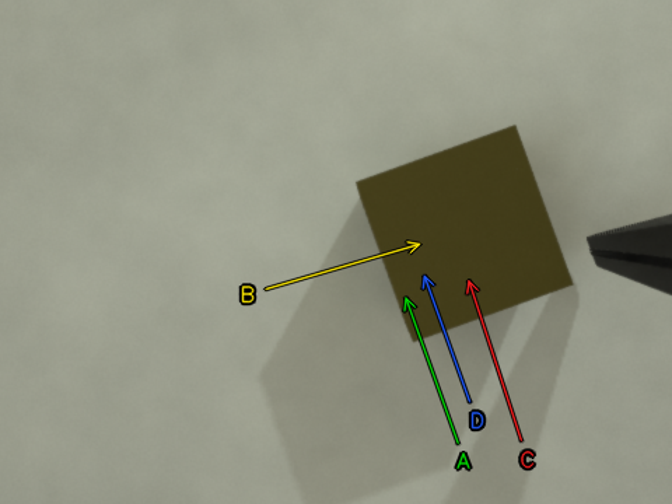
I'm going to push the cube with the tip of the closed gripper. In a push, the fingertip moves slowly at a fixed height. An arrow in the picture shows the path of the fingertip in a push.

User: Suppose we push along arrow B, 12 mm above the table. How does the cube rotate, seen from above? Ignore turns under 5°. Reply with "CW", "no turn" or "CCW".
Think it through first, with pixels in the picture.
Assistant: The push goes from (265, 289) to (419, 244).
In the picture, it goes mostly right.
The center of mass is at (453, 235). Projected to the push's height, it's at (448, 236).
The push's line passes through the center of mass.
Pushing right, through the center of mass, slides it with almost no turn.
Answer: no turn
